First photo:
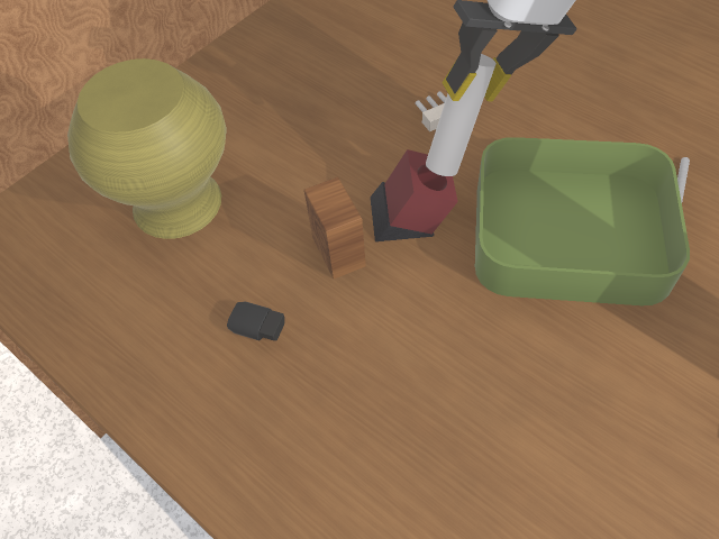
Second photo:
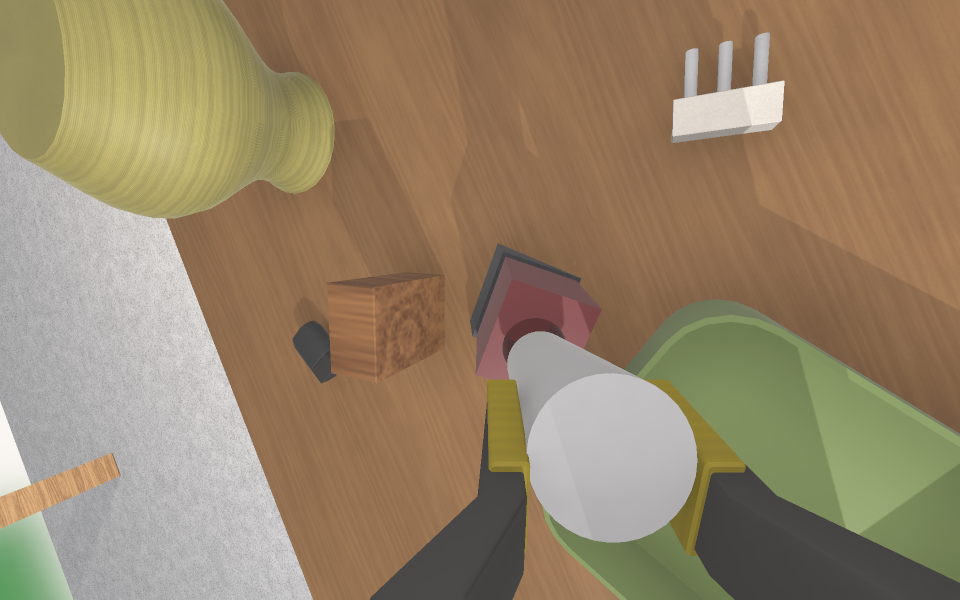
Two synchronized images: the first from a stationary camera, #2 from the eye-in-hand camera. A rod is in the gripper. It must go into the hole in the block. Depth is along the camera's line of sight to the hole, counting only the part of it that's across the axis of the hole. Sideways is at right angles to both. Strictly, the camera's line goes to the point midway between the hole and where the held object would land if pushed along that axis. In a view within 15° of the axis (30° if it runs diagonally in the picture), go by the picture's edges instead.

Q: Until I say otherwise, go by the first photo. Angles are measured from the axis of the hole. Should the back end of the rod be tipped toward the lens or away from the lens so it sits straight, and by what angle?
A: Toward the lens, 10.1°
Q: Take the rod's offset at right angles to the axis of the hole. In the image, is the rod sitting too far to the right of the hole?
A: Yes
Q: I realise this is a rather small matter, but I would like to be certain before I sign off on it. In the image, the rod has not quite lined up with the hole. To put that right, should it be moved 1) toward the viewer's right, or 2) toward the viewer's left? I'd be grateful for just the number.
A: 2
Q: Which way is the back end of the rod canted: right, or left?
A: It's canted left.
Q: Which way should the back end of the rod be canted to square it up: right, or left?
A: It should be canted right.
